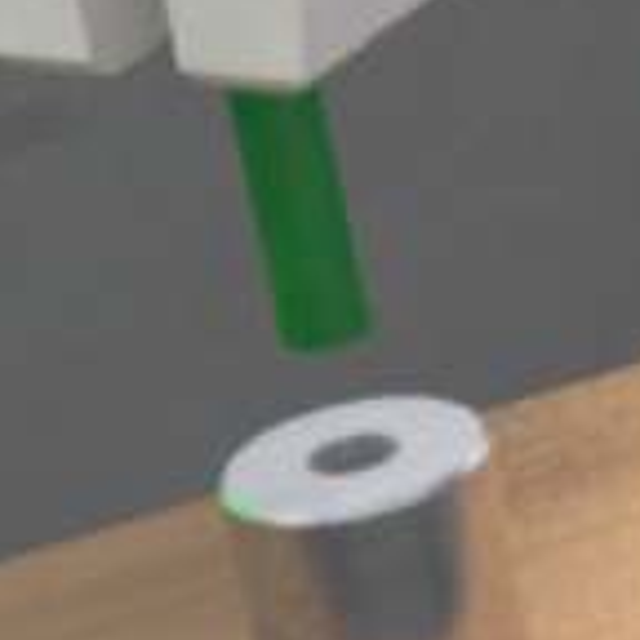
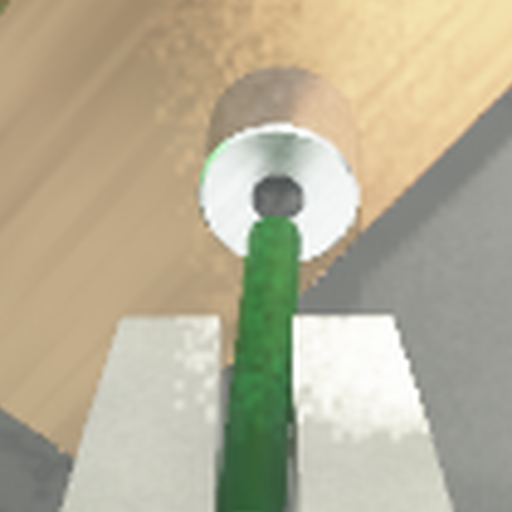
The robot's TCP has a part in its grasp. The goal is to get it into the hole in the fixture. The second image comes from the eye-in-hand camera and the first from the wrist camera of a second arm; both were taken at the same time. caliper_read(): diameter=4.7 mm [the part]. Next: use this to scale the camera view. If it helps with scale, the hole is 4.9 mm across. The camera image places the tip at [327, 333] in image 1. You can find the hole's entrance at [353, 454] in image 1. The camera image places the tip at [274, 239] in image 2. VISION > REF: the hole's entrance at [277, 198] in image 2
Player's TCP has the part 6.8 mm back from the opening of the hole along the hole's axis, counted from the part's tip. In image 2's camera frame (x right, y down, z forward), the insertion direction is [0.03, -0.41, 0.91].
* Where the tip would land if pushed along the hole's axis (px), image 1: [353, 453]
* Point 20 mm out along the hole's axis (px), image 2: [267, 332]
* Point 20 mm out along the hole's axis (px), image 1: [273, 91]
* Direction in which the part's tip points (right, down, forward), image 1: [0.20, 0.91, 0.37]
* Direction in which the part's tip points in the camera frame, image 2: [0.04, -0.40, 0.91]
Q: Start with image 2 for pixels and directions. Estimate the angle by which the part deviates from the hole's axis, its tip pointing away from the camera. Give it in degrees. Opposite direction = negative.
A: 0
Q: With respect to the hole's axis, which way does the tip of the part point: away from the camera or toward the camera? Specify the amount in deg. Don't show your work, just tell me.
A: 0°
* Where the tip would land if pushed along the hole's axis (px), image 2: [278, 198]
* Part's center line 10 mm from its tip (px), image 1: [287, 150]
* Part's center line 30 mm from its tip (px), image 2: [253, 476]
